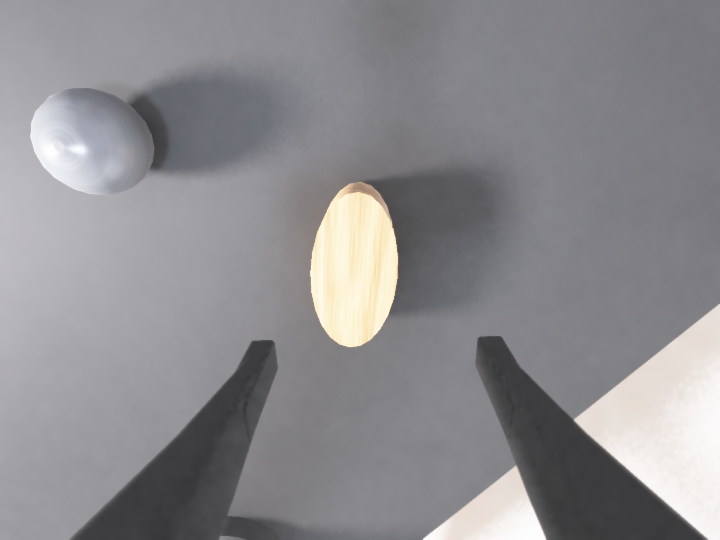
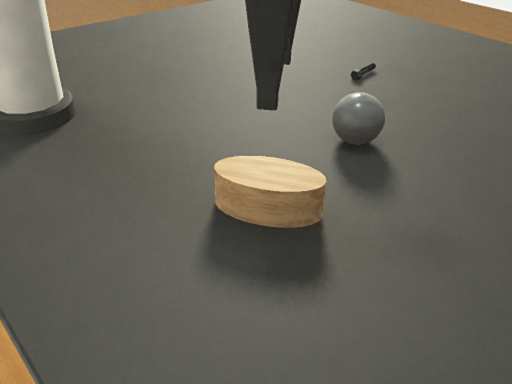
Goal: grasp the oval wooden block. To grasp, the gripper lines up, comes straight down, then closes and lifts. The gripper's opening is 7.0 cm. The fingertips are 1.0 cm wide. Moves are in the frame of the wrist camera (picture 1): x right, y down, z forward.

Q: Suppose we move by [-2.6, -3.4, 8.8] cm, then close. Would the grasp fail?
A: Yes

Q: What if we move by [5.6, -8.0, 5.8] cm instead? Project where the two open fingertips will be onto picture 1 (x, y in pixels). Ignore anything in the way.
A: [411, 170] and [553, 165]

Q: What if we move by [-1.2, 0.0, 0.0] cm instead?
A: [243, 354] and [442, 351]

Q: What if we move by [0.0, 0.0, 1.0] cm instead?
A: [282, 349] and [468, 346]

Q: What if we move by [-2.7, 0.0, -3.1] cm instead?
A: [156, 379] and [411, 375]

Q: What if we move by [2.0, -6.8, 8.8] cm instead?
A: [343, 205] and [464, 201]

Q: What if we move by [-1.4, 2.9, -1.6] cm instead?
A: [220, 458] and [444, 457]

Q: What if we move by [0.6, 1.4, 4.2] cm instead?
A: [308, 365] and [461, 363]
